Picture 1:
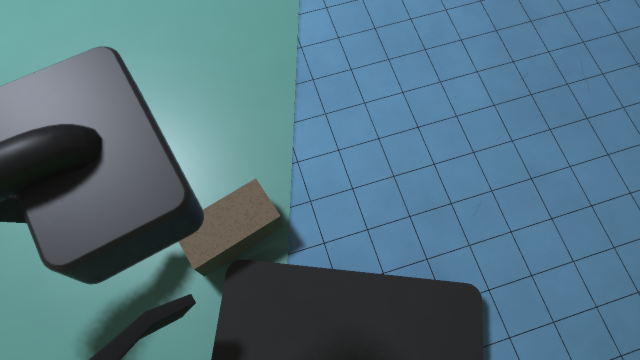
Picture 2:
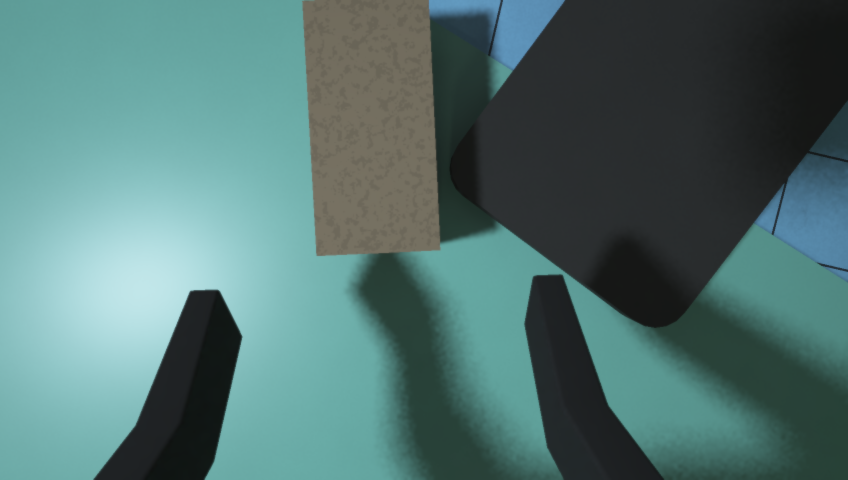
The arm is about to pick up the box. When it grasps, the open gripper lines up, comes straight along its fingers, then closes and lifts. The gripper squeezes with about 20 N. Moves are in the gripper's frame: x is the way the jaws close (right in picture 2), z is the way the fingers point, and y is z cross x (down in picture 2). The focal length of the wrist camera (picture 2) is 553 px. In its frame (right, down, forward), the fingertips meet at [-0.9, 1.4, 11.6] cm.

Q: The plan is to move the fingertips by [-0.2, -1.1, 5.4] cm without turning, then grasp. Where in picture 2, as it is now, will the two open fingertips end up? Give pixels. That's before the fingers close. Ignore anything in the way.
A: [253, 119] and [491, 108]

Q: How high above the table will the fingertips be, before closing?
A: 1.6 cm

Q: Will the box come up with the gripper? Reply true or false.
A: true
